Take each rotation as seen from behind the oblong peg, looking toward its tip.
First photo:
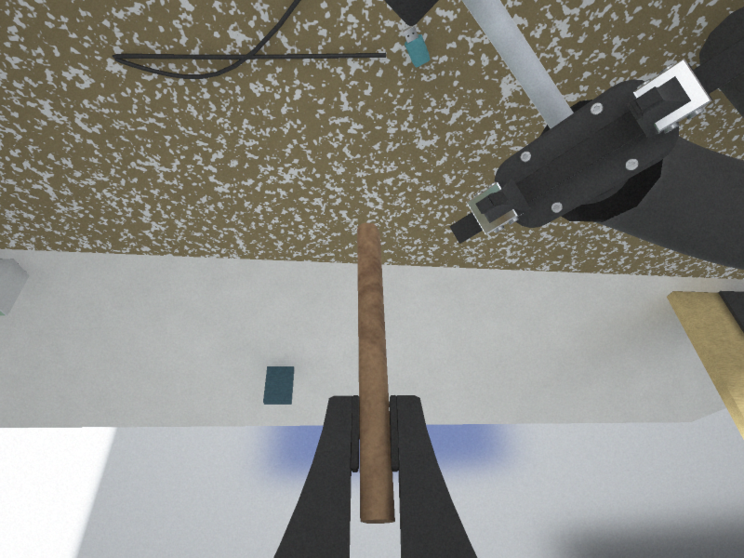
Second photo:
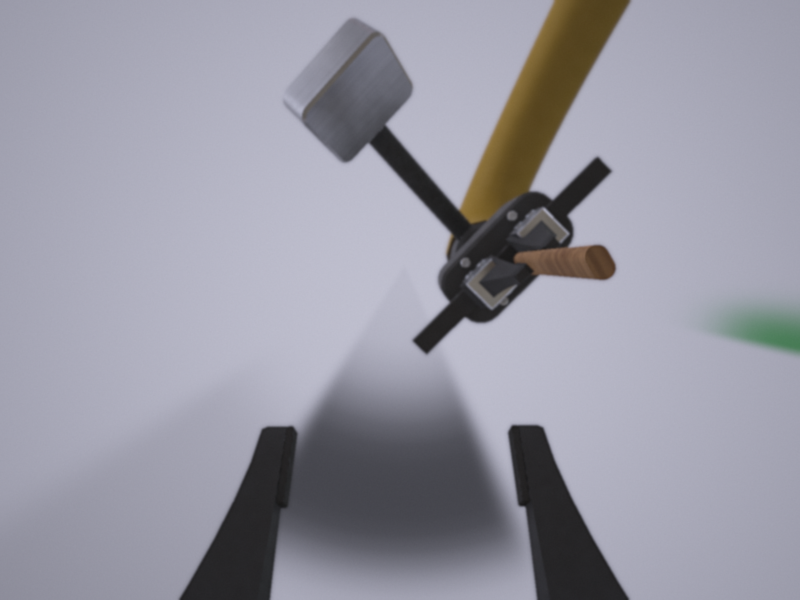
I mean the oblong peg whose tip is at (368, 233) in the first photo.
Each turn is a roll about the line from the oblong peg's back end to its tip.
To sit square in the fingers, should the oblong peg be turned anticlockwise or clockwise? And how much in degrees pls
Clockwise, 14°

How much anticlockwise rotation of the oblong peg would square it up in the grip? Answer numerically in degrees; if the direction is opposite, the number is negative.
-14
